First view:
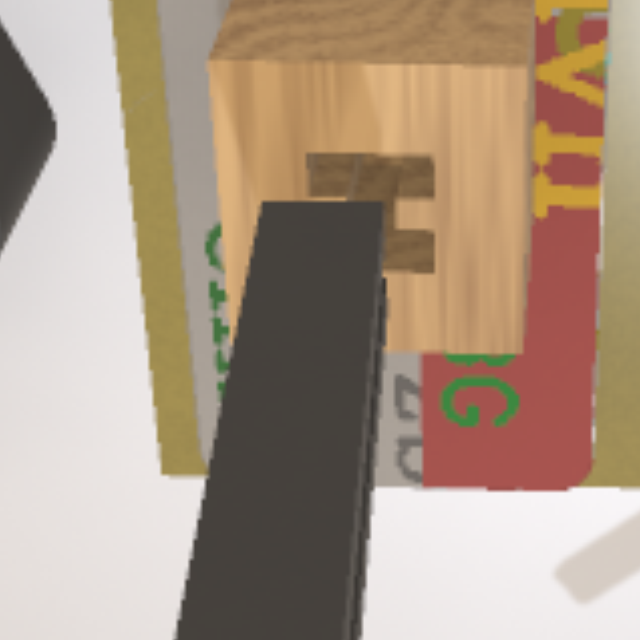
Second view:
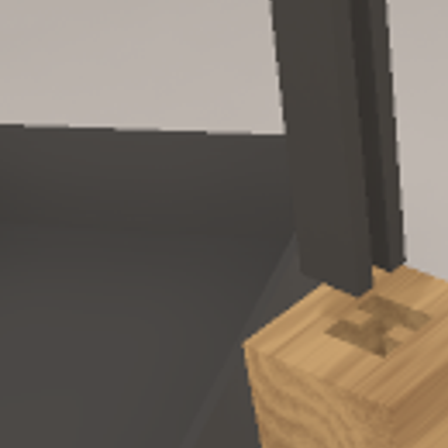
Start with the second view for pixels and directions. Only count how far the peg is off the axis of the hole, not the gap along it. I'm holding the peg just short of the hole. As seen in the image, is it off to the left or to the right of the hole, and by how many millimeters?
To the left, 1.8 mm
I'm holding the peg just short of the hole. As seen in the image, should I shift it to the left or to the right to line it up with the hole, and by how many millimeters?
To the right, 1.8 mm
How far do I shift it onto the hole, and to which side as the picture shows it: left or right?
1.8 mm to the right
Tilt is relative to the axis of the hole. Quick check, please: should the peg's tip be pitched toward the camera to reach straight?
Yes
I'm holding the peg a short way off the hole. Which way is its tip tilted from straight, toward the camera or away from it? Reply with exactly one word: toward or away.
away
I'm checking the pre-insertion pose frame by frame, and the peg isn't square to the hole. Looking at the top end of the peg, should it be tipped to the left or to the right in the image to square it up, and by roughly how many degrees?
To the left, about 2°
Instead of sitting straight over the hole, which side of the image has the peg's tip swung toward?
Left
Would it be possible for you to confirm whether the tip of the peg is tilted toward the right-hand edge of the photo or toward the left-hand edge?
It is tilted toward the left-hand edge.
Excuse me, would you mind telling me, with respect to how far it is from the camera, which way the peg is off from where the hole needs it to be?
Too far from the camera
